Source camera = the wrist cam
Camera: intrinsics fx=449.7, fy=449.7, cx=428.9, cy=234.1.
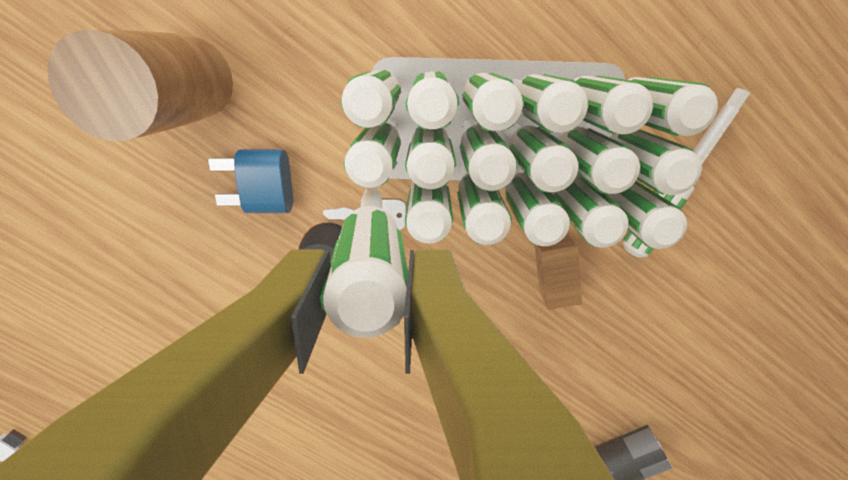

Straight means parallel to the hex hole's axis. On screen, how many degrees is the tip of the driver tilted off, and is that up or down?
6°, down
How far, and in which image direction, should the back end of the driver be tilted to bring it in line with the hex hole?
6° to the left
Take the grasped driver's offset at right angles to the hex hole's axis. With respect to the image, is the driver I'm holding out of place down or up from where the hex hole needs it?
up
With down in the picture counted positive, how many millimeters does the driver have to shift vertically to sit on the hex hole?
2.6 mm
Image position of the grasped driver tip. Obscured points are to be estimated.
(372, 195)
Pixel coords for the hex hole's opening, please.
(390, 162)
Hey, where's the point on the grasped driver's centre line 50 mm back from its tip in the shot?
(370, 226)
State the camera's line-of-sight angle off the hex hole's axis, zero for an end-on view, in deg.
14°
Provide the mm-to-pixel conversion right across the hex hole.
1.7
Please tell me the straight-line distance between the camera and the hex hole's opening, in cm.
26.6 cm
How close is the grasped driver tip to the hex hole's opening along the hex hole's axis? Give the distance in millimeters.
Hard to tell from nearly end-on: roughly 55 to 83 mm. A look from the side would settle it.
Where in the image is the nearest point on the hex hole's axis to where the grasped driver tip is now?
(376, 201)
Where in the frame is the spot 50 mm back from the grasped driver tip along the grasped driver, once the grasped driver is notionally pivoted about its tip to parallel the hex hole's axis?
(354, 240)
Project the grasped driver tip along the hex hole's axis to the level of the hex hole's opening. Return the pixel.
(386, 158)
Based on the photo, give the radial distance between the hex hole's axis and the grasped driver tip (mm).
3.2 mm
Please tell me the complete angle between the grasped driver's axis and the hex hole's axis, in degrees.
8°
